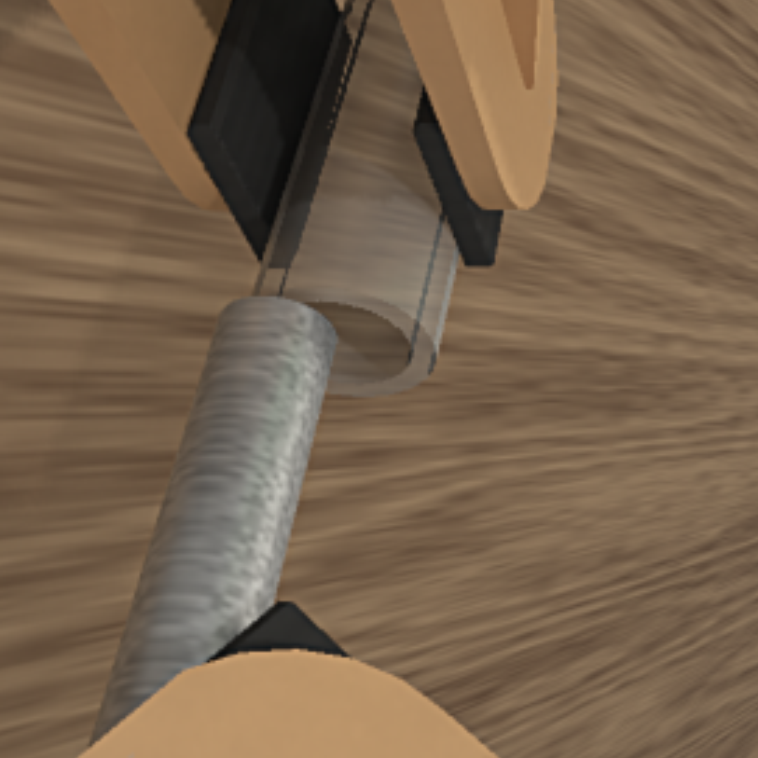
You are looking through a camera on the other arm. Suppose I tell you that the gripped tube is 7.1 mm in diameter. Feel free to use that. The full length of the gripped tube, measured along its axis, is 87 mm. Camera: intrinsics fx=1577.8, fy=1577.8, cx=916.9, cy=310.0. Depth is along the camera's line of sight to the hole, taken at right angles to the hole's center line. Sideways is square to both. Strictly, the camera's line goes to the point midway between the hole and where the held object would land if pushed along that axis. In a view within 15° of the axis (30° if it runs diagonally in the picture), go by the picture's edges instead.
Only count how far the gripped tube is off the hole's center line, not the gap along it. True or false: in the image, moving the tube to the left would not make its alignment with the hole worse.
False

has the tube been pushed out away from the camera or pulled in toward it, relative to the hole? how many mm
pulled in toward the camera, 0.8 mm
